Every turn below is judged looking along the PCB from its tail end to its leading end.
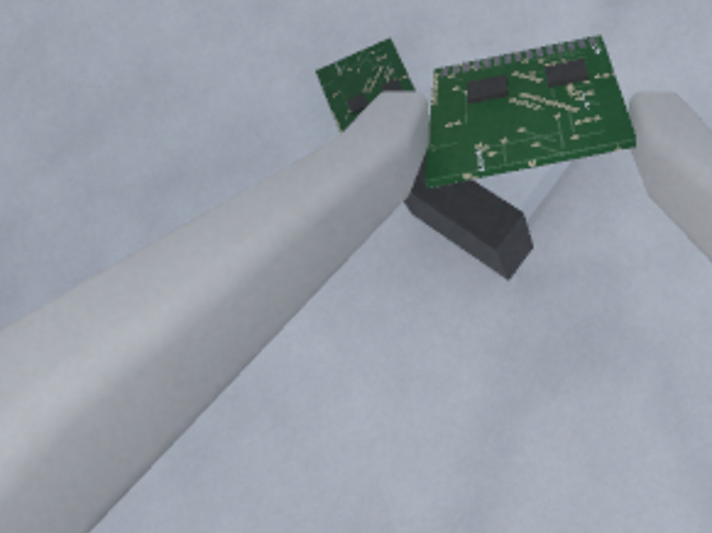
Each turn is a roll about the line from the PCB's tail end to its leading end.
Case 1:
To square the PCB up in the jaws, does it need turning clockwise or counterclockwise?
clockwise
